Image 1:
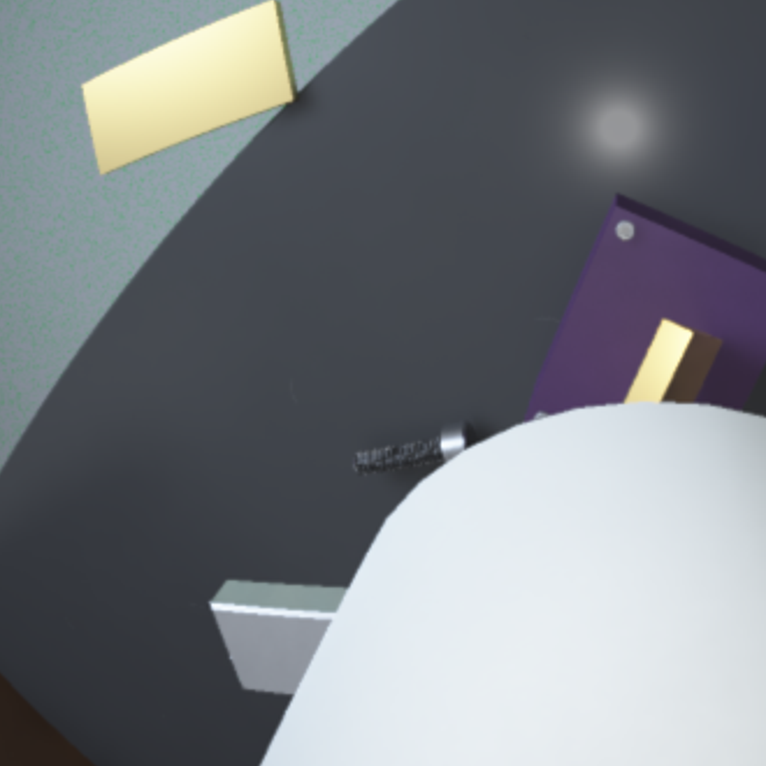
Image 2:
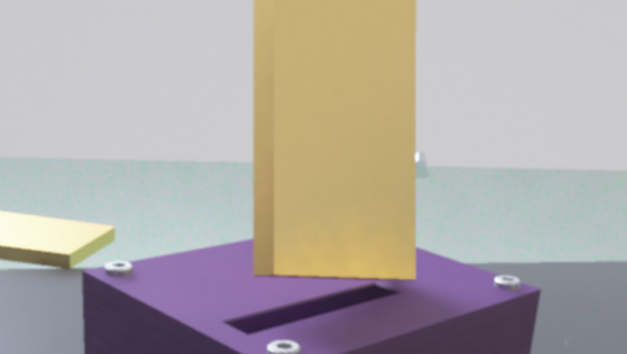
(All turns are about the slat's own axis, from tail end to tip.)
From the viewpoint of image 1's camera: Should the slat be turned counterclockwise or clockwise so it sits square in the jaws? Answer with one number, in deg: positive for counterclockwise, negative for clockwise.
27.0
